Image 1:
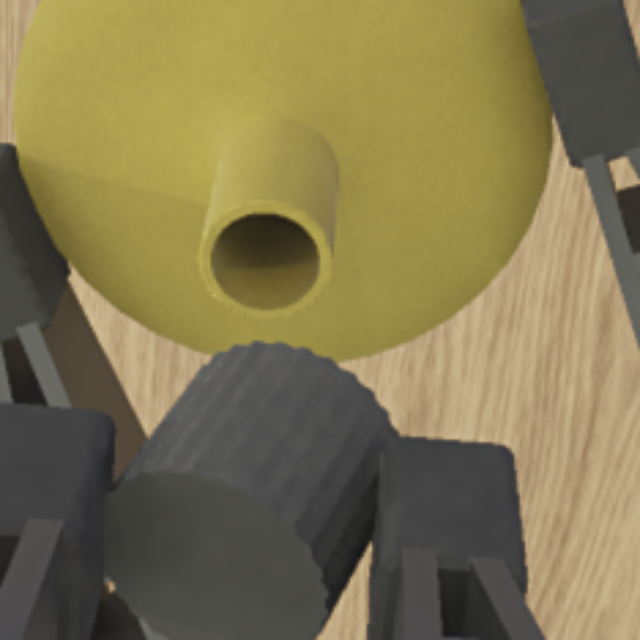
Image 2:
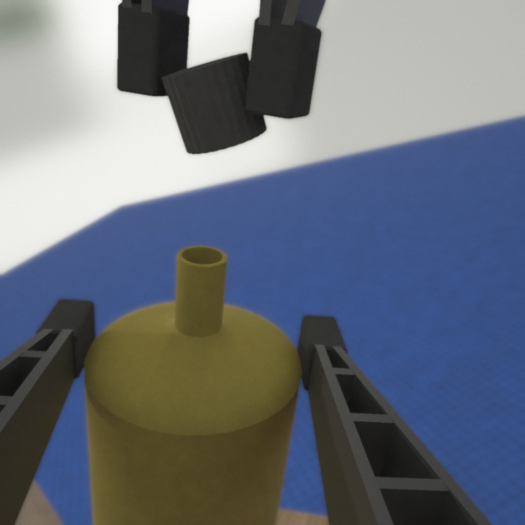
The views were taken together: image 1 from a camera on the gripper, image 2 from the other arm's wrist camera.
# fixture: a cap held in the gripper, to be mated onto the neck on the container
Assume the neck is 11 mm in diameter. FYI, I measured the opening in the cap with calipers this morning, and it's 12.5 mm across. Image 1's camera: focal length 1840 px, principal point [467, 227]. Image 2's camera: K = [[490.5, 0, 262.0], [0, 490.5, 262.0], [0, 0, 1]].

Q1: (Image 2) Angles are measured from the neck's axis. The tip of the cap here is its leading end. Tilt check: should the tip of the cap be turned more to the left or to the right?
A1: left
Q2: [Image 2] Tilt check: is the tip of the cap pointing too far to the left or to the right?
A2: right
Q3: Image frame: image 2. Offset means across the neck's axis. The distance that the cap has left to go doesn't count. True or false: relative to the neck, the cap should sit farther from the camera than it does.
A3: True
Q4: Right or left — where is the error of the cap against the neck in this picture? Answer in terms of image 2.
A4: Right
